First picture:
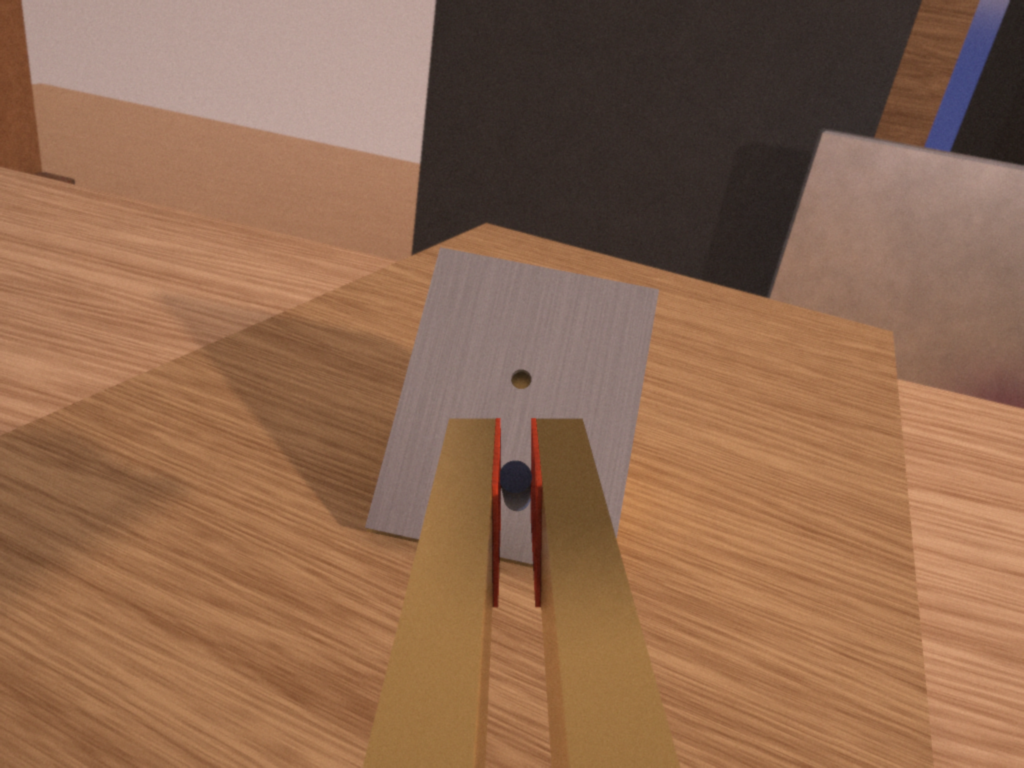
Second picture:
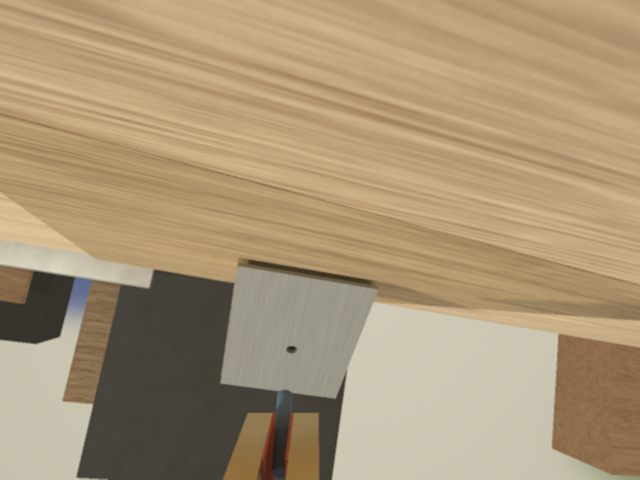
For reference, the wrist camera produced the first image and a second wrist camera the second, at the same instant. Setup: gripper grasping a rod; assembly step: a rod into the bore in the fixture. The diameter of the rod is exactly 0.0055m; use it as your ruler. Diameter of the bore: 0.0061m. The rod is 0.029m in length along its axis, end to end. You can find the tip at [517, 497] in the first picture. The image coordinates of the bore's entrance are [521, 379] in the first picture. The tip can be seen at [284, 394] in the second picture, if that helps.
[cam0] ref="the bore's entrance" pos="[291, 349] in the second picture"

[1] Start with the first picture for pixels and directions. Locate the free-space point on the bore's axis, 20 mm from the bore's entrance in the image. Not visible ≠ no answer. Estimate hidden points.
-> [521, 356]

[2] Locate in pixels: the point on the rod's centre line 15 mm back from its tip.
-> [516, 487]

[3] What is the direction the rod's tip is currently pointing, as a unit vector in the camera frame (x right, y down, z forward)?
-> [0.02, 0.26, 0.96]

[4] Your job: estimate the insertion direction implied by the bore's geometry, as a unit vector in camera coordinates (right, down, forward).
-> [0.00, 0.30, 0.95]

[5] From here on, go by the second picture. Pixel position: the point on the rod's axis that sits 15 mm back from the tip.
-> [282, 431]

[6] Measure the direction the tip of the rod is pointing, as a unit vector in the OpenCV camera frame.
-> [-0.02, -0.53, 0.85]

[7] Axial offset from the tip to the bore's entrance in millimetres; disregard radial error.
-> 60.3 mm

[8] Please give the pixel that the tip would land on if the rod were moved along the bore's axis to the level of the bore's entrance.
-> [292, 287]

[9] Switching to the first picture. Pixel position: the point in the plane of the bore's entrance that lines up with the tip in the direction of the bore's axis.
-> [516, 532]

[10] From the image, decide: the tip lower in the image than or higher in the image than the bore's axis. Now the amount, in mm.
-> 44.5 mm lower

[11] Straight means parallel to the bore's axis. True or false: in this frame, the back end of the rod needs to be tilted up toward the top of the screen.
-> True

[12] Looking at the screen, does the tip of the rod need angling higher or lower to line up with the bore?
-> Lower

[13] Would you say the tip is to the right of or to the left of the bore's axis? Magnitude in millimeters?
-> 1.5 mm left

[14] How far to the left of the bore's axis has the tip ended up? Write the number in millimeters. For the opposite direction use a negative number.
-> +1.5
